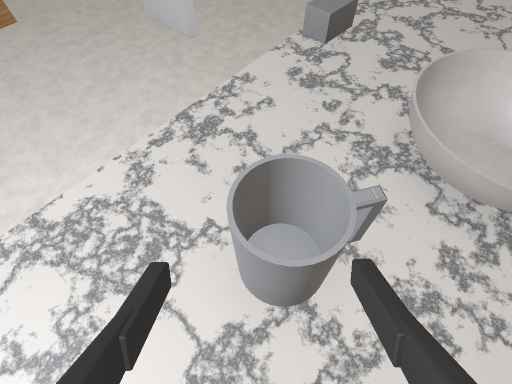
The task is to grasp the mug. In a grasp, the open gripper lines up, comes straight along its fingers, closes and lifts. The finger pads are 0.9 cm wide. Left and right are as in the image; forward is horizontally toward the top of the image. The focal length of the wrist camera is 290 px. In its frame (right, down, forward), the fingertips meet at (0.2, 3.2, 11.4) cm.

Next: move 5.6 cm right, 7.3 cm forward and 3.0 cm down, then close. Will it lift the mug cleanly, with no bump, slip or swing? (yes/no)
no

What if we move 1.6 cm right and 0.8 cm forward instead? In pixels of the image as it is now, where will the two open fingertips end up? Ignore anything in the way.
(213, 254) and (387, 251)

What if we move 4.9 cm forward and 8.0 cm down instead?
(211, 240) and (310, 238)

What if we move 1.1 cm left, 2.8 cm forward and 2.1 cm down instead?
(169, 232) and (308, 229)

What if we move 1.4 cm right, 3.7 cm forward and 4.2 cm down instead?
(223, 233) and (345, 231)

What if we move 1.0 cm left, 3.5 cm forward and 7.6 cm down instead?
(193, 257) and (297, 255)

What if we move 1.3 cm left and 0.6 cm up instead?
(133, 270) and (320, 267)

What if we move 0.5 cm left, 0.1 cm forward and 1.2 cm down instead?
(166, 281) and (330, 278)

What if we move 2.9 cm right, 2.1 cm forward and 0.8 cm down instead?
(246, 232) and (403, 230)
